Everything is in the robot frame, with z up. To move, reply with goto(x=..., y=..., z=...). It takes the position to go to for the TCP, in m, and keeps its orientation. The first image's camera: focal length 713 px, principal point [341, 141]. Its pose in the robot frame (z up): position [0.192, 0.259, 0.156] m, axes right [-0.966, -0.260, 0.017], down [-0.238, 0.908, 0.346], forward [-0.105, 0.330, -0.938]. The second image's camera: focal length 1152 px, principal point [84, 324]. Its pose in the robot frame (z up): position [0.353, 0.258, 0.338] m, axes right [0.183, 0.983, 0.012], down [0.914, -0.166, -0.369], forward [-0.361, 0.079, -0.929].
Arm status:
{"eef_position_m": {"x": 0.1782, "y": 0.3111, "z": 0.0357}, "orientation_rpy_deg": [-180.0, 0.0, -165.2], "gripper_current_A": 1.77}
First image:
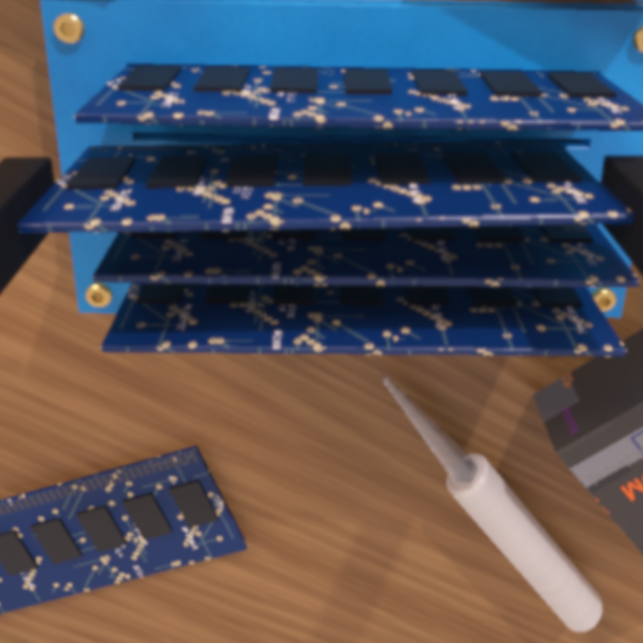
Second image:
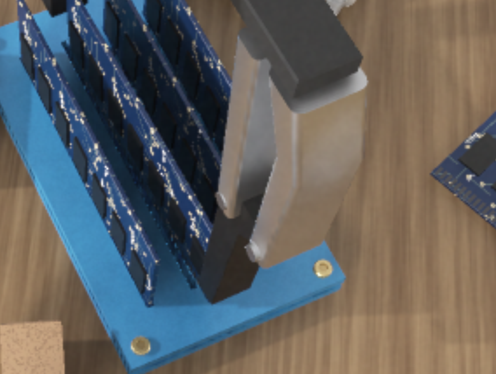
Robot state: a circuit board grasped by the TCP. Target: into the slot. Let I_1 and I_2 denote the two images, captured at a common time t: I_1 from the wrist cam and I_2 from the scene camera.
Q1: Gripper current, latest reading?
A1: 1.77 A
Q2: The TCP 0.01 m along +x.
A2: goto(x=0.1882, y=0.3111, z=0.0357)
